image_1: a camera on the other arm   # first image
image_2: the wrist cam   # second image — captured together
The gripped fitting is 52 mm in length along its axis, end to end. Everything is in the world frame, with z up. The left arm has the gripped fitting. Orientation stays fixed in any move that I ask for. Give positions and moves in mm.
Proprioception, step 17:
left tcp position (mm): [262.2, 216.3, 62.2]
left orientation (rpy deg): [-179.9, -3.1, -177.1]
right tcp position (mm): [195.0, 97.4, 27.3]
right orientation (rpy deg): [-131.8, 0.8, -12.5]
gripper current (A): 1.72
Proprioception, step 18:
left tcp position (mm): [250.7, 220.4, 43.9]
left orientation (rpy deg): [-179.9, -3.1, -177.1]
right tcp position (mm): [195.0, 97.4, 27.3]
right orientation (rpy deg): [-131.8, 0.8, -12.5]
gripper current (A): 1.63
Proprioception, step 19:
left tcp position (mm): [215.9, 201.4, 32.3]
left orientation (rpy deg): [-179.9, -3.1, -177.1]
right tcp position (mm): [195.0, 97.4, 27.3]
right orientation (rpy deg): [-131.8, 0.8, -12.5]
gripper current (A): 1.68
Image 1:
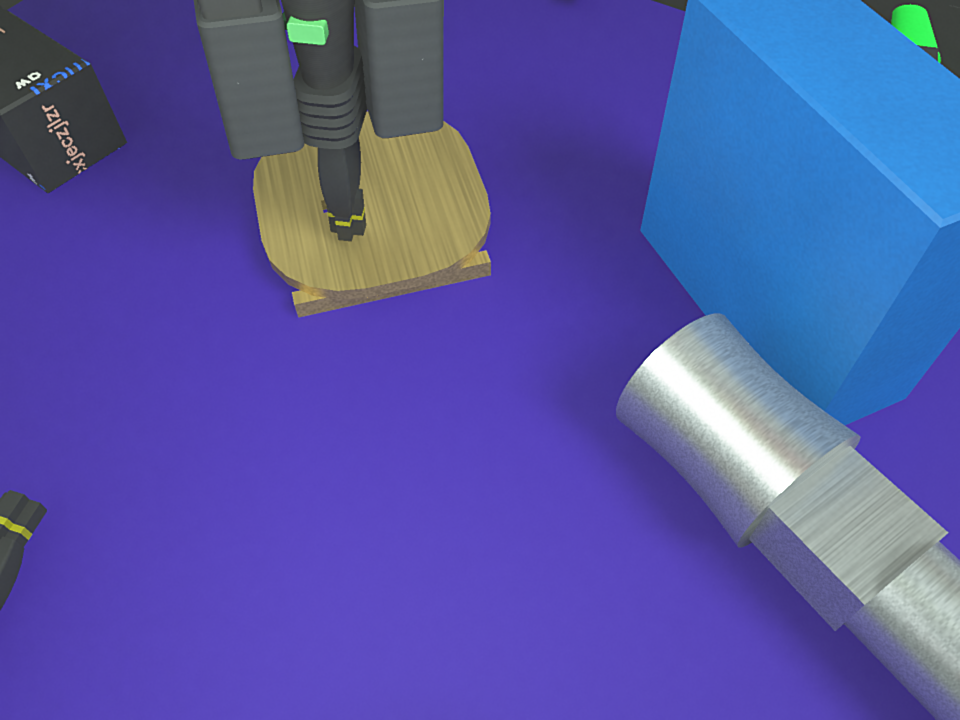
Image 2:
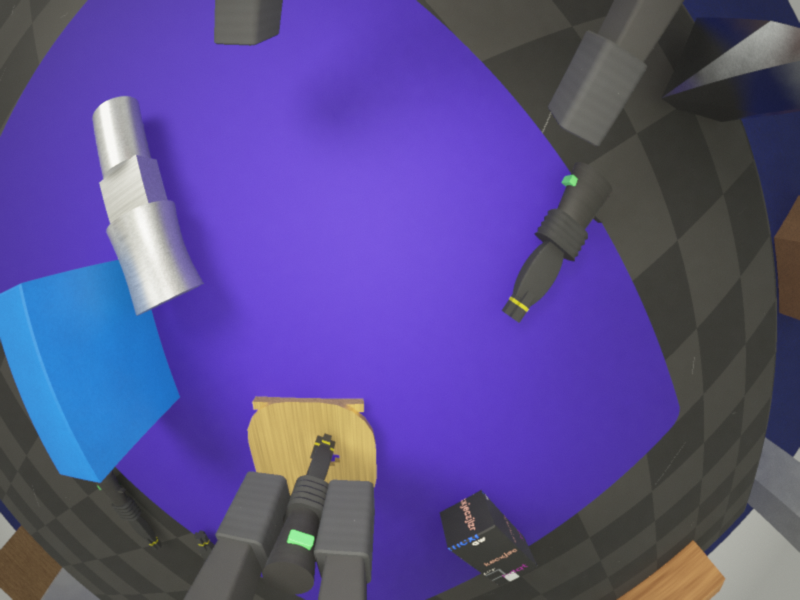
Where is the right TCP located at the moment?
[195.0, 97.4, 27.3]
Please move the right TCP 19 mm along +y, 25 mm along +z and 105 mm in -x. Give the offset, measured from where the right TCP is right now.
[-105.0, 19.0, 25.0]
